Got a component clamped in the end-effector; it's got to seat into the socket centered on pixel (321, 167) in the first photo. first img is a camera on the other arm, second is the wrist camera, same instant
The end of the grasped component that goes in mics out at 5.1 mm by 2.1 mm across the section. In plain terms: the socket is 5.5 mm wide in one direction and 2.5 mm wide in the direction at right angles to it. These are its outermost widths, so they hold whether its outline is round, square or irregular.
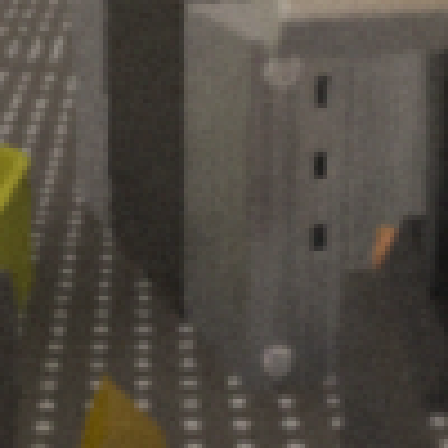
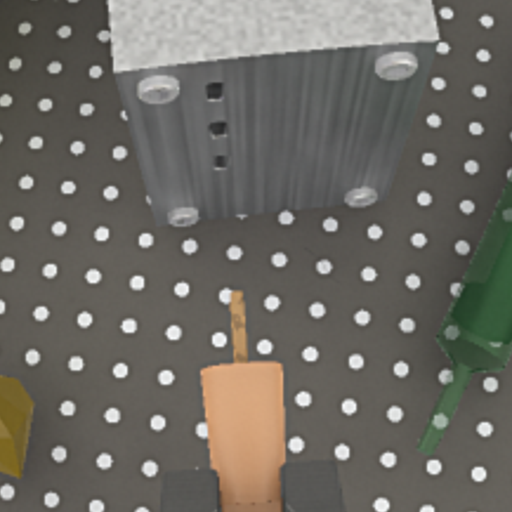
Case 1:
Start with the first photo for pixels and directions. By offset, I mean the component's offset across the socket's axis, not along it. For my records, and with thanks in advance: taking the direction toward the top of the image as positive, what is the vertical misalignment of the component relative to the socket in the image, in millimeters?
-5.0 mm
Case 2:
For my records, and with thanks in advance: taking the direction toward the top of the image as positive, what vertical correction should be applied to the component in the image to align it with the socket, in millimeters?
+5.0 mm
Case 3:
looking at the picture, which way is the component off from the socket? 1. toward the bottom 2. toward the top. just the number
1
